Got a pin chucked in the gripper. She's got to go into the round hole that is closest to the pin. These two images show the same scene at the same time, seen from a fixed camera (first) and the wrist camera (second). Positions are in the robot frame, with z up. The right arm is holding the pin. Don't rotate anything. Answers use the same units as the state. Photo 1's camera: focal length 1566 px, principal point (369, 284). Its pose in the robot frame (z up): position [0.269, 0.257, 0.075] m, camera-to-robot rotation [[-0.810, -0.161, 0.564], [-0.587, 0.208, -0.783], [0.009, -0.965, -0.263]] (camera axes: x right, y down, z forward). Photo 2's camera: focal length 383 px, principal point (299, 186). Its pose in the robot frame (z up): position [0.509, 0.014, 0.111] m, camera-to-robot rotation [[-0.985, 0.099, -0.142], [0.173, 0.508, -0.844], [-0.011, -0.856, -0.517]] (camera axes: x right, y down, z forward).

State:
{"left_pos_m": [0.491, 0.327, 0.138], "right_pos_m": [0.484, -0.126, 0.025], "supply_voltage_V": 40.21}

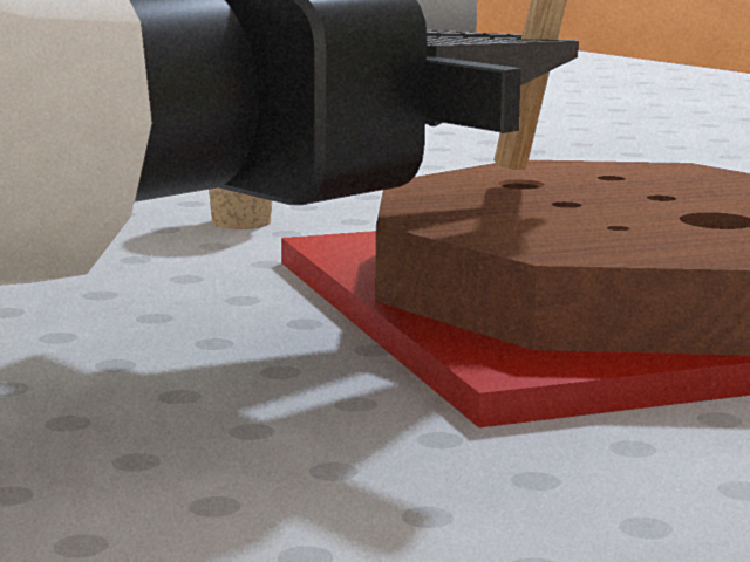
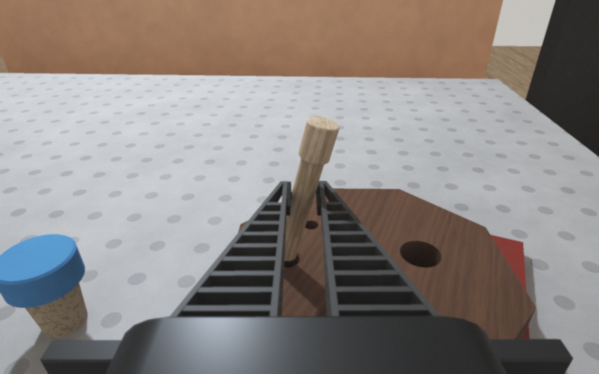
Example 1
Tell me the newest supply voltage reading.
40.21 V

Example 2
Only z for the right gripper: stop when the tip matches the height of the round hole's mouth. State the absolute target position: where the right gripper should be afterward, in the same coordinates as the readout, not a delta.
[0.484, -0.126, 0.018]

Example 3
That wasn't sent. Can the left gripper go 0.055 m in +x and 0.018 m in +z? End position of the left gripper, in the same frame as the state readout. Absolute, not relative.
[0.546, 0.327, 0.156]
